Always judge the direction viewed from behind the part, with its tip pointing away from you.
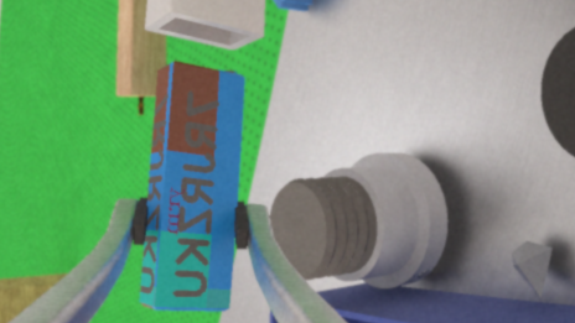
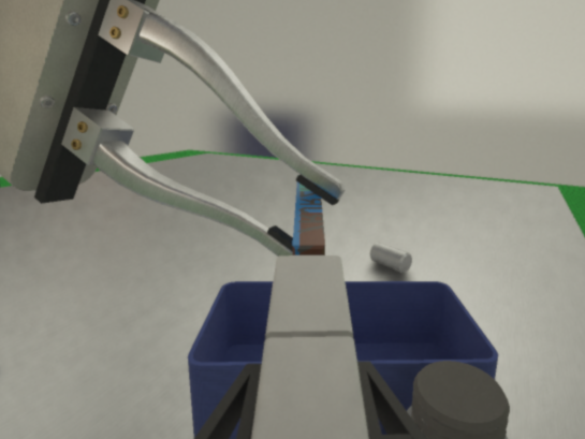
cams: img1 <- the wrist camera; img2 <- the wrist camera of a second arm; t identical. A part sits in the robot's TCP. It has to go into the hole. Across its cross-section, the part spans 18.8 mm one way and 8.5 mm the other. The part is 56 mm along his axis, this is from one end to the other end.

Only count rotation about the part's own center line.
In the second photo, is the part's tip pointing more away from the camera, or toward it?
toward
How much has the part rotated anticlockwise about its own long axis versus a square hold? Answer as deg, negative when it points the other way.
-27.4
